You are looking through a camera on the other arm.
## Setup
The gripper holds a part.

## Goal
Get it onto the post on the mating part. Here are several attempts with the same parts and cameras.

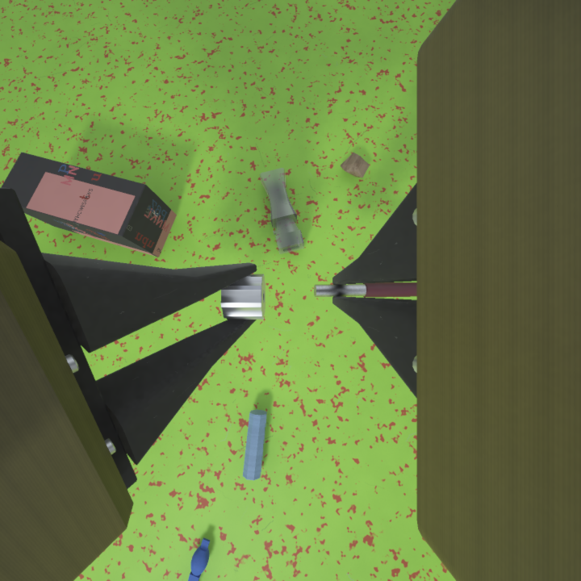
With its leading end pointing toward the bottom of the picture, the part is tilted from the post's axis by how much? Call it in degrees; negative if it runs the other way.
+0.9

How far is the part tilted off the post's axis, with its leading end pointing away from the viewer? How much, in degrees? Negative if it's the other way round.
-6.1
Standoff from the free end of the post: 0.030 m

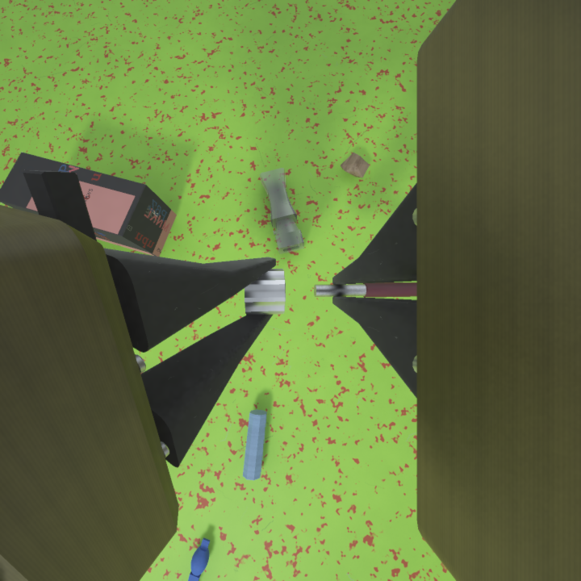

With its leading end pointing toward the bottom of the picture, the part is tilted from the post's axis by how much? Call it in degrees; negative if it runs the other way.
0.0

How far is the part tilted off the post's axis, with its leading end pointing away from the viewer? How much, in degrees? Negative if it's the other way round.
0.0
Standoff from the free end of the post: 0.019 m

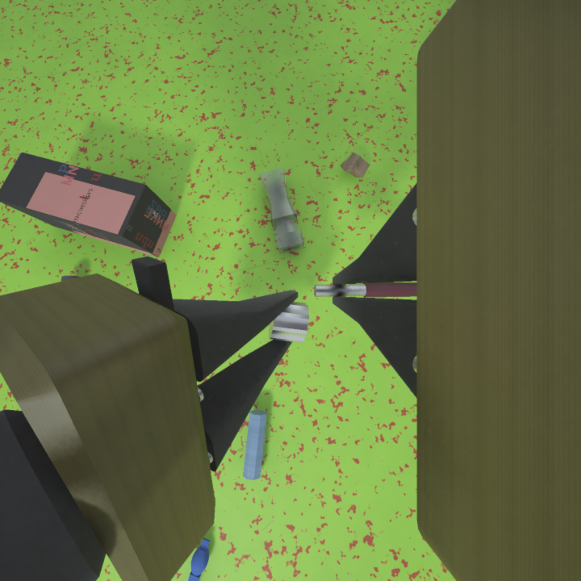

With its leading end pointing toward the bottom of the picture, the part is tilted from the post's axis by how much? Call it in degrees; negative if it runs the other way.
+9.0

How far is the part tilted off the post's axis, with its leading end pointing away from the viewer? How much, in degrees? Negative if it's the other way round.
+3.0
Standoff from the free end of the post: 0.004 m

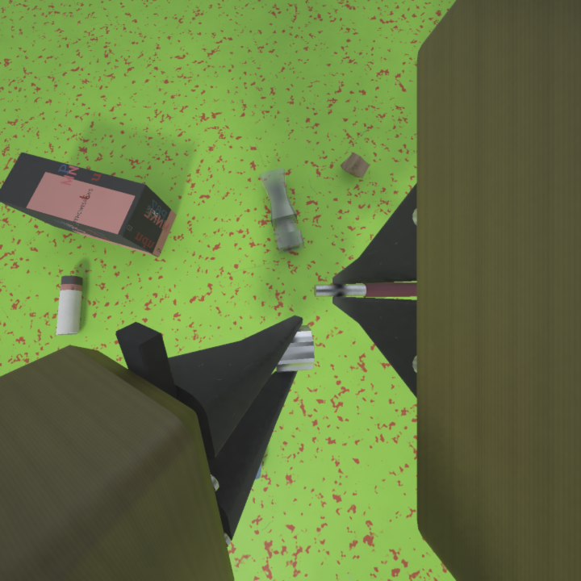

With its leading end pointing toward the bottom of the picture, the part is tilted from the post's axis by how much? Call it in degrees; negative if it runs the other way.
-1.7

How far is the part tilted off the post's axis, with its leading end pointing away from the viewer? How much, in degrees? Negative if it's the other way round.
-0.9
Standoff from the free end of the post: 0.002 m

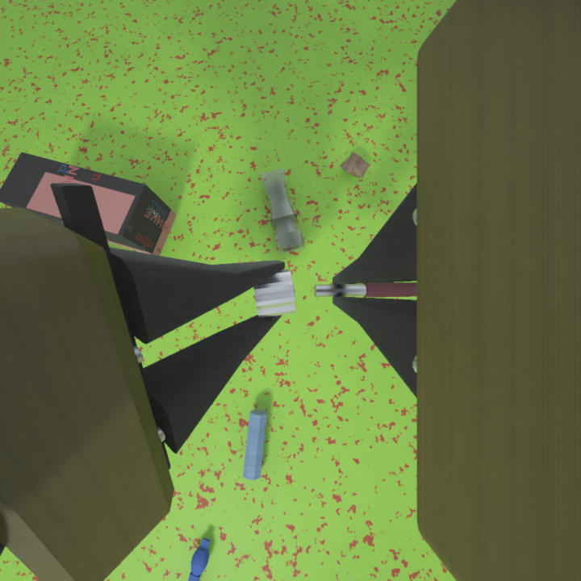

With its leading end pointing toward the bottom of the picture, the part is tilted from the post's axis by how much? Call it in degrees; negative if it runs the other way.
-7.1

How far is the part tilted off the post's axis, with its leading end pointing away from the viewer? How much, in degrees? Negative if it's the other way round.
-2.8
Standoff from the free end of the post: 0.013 m

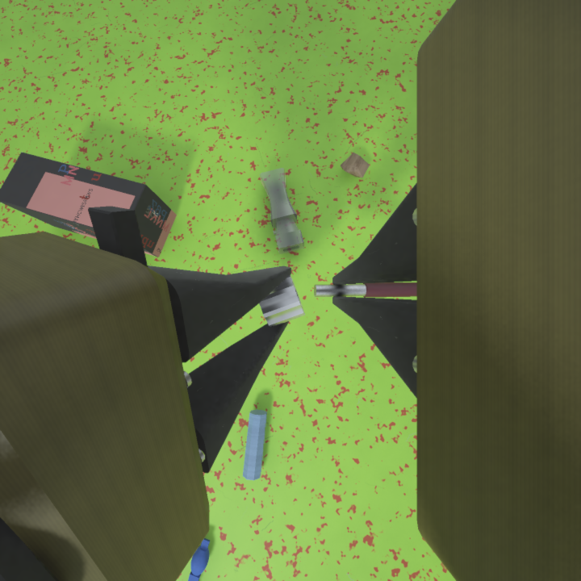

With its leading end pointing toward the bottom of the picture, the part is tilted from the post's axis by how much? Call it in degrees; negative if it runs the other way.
-19.4

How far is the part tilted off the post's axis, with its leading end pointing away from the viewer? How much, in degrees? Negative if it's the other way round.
-9.9
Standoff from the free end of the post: 0.010 m

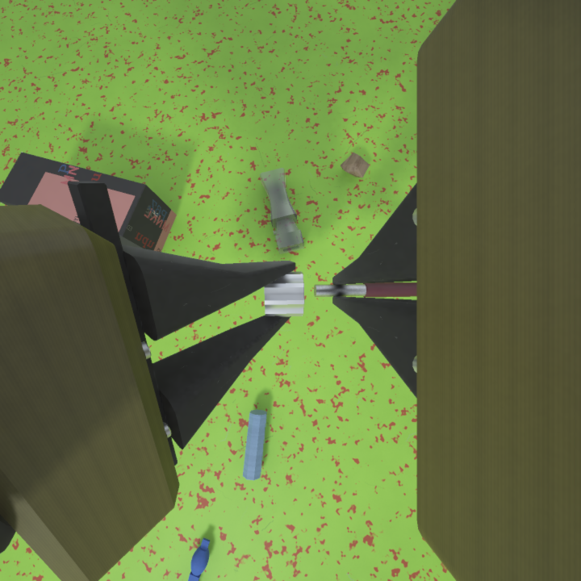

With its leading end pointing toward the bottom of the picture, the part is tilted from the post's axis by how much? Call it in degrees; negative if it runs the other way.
0.0

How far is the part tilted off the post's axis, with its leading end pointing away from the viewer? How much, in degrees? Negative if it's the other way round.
-4.8
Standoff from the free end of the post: 0.008 m
